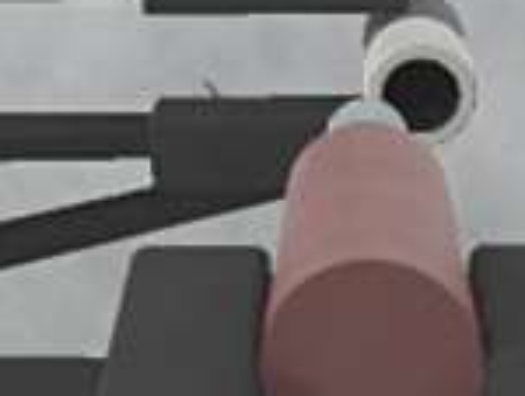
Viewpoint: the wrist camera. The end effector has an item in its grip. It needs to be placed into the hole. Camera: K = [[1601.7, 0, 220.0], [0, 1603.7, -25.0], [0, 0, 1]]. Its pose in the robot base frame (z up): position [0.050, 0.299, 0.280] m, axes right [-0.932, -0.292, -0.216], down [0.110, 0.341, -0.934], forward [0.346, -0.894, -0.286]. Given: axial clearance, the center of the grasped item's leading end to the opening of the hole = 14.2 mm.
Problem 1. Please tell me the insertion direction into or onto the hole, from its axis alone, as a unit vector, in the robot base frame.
[0.23, -0.97, -0.05]
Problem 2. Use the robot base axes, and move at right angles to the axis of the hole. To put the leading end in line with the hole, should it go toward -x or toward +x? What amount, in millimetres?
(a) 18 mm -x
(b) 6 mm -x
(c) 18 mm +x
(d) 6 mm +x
b
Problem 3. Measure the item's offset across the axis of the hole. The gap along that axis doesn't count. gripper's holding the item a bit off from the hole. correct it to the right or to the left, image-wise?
to the right
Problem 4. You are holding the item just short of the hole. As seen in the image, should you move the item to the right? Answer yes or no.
Yes
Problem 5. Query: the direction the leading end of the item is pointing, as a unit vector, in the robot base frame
[0.25, -0.95, -0.17]
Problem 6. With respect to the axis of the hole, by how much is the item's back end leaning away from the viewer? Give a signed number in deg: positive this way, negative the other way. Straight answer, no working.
-6.5
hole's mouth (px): (420,95)
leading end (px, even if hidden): (366,137)
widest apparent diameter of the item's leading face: 77 px
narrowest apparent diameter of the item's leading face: 74 px
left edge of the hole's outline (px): (380,98)
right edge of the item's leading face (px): (405,134)
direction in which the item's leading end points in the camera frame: [0.08, -0.14, 0.99]
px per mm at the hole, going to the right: 8.6
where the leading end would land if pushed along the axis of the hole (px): (365,95)
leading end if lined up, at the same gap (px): (426,138)
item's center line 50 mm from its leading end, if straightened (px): (373,362)
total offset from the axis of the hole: 6 mm
